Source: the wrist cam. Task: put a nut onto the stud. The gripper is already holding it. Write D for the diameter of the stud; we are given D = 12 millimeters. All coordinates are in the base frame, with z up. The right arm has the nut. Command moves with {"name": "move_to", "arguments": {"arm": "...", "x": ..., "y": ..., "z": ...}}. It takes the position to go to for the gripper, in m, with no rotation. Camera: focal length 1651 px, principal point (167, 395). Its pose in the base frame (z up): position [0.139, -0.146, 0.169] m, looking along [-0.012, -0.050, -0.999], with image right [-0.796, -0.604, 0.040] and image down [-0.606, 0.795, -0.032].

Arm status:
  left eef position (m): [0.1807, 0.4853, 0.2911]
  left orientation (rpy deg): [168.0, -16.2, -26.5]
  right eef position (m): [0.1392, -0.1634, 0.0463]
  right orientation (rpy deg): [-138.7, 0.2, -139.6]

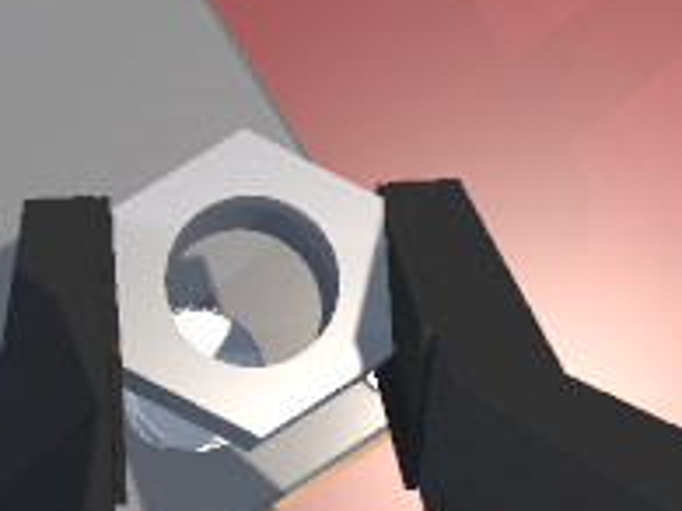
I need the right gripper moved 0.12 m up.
{"name": "move_to", "arguments": {"arm": "right", "x": 0.1392, "y": -0.1634, "z": 0.1663}}
